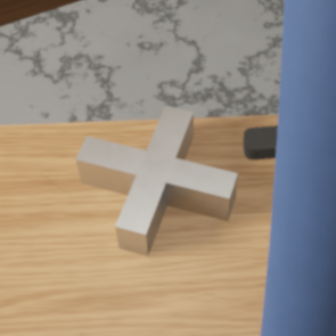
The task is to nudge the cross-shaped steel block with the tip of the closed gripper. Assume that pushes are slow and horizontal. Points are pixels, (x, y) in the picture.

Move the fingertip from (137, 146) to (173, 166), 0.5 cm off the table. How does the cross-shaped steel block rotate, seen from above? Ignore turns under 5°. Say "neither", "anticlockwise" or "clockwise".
clockwise
